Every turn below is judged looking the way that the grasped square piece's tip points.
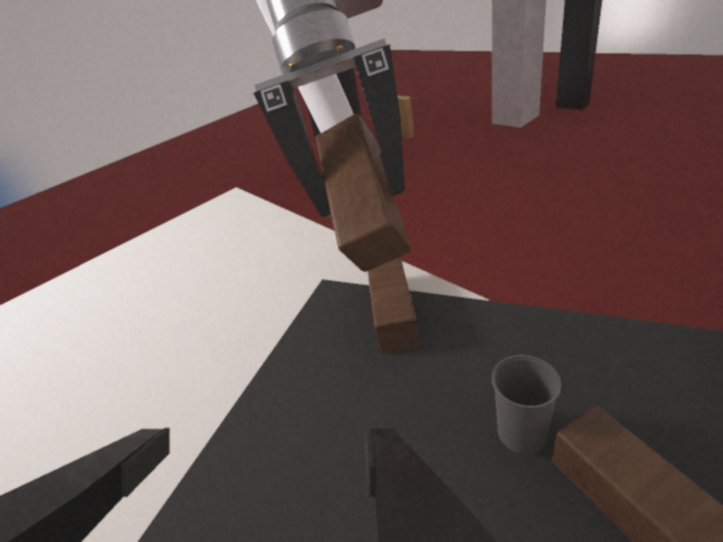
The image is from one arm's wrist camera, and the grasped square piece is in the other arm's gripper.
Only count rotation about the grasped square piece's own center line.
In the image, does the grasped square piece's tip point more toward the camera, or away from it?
Toward
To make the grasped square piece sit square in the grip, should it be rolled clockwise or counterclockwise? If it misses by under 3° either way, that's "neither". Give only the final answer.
Counterclockwise
